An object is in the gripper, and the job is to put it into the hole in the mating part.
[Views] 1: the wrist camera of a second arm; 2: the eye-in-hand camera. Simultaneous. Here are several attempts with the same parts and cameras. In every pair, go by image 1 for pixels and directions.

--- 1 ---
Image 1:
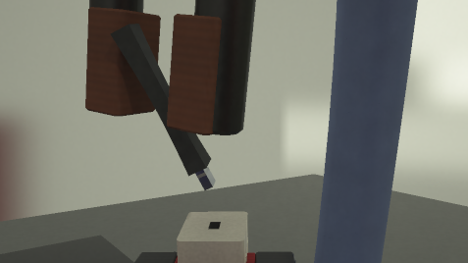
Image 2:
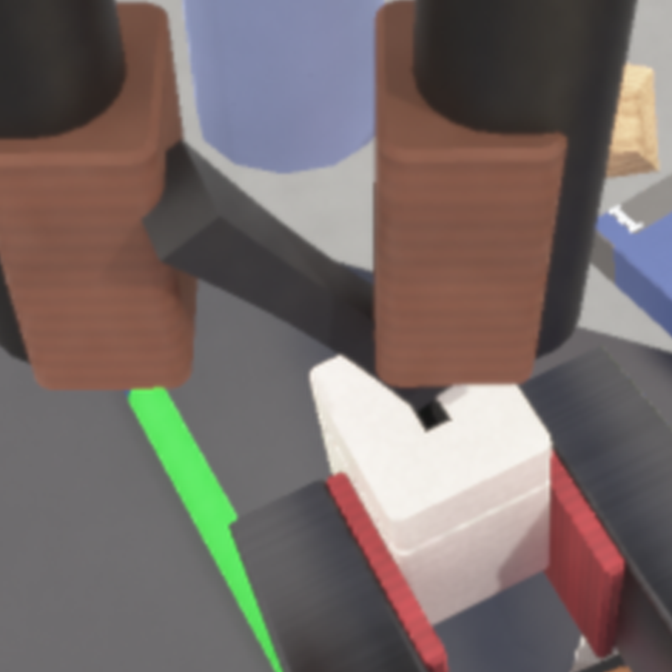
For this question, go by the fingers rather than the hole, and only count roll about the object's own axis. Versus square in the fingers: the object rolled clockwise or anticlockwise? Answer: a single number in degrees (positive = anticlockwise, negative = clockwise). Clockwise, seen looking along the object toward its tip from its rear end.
26
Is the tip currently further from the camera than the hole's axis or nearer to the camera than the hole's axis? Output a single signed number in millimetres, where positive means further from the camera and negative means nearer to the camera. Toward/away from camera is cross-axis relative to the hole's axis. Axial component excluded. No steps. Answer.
-5
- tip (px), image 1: (210, 185)

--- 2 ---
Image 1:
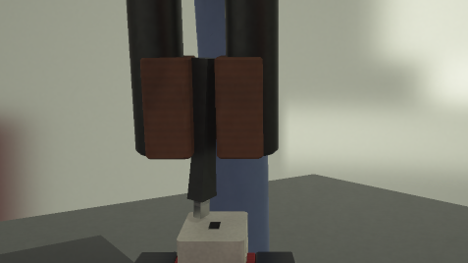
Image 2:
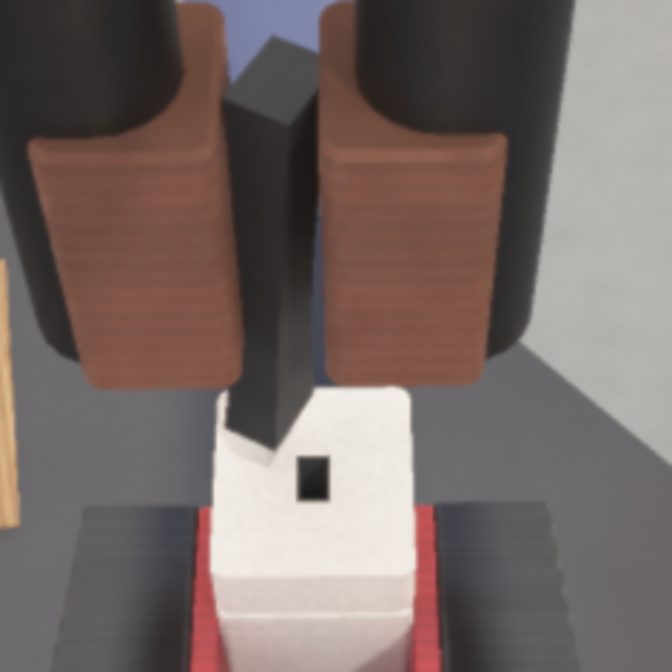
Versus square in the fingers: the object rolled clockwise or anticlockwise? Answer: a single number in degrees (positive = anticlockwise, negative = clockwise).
-27
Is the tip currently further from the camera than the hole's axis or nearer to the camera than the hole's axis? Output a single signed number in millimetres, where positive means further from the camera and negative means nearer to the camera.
2
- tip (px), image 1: (201, 215)

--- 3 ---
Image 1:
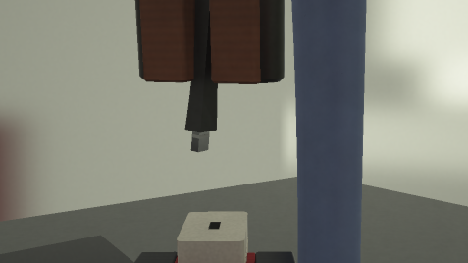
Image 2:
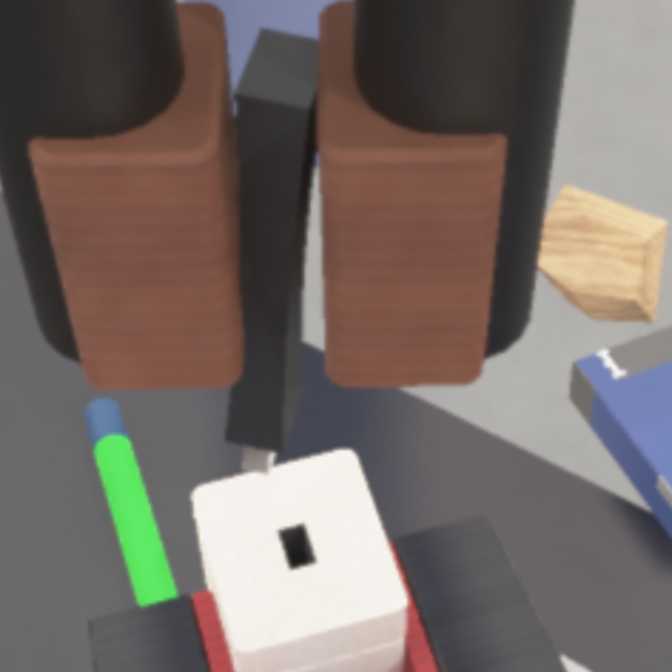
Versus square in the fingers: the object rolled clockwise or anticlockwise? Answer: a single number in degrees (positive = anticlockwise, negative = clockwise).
-13
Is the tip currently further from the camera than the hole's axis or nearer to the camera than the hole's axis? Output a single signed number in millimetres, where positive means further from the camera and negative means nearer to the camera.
-1
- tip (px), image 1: (199, 150)
